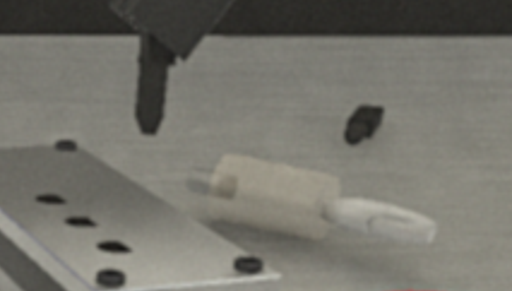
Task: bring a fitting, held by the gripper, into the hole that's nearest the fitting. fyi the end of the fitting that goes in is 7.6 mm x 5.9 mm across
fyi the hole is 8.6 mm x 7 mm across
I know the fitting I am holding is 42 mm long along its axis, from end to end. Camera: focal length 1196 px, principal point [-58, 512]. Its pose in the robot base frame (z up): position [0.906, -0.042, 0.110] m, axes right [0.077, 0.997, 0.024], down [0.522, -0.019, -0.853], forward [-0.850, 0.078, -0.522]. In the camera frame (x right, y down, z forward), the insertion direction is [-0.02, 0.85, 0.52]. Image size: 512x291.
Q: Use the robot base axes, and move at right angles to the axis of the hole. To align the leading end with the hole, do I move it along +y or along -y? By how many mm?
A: 6 mm -y
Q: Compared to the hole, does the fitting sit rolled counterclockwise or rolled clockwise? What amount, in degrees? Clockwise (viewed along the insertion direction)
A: Unclear from this view: somewhere between 37° clockwise and 4° clockwise. I'd look again from closer, or from another side.
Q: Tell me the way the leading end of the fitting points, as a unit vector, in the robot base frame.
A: [0.12, -0.01, -0.99]
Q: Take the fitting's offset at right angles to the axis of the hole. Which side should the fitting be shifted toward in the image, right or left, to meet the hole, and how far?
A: Left, 5 mm
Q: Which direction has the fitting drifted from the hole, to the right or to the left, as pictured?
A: It has drifted to the right.
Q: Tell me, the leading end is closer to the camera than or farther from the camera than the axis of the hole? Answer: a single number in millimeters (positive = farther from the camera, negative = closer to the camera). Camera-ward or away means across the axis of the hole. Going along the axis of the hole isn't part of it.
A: 4
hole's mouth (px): [115, 247]
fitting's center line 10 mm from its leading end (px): [154, 87]
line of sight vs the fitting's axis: 84°
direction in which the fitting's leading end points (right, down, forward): [-0.03, 0.91, 0.41]
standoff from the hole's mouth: 25 mm
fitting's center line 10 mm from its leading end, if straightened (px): [154, 87]
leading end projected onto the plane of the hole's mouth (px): [137, 242]
